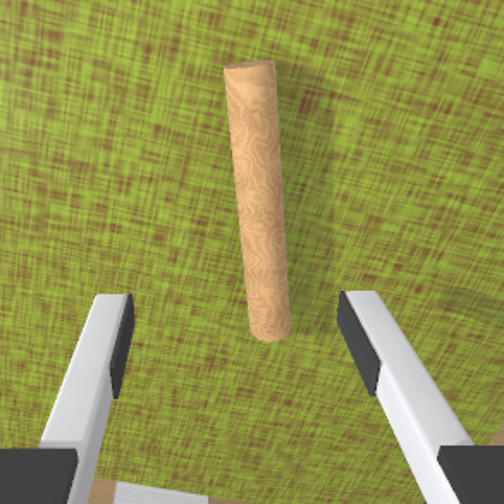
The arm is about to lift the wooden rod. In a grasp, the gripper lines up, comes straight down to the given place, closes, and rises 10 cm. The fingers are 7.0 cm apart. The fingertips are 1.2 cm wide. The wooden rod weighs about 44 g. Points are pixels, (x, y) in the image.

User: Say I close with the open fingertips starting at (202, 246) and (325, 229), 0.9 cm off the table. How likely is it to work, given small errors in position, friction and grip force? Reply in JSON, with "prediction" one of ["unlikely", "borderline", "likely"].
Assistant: {"prediction": "likely"}
